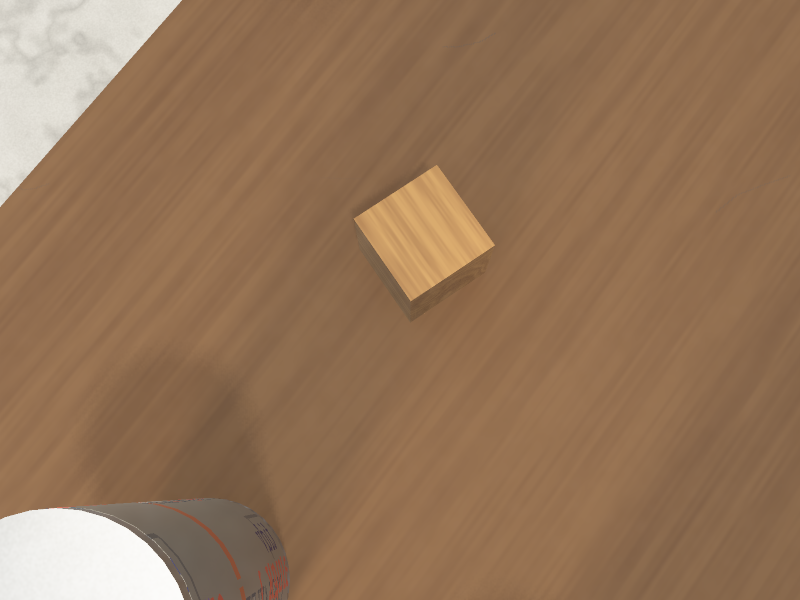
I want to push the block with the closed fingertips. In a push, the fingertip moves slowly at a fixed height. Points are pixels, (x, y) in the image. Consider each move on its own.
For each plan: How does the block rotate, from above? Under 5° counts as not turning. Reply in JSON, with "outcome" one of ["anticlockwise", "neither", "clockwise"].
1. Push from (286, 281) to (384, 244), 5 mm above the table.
{"outcome": "clockwise"}
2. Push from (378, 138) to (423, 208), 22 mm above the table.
{"outcome": "clockwise"}
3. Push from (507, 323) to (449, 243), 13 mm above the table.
{"outcome": "anticlockwise"}
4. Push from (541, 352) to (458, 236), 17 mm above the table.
{"outcome": "anticlockwise"}
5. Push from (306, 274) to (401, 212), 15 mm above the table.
{"outcome": "clockwise"}
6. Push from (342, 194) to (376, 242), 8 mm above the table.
{"outcome": "anticlockwise"}
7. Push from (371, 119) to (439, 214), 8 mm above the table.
{"outcome": "clockwise"}
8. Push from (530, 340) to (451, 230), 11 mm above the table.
{"outcome": "anticlockwise"}
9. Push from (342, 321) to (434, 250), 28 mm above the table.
{"outcome": "anticlockwise"}
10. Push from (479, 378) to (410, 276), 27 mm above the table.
{"outcome": "clockwise"}
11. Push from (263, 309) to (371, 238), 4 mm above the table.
{"outcome": "clockwise"}
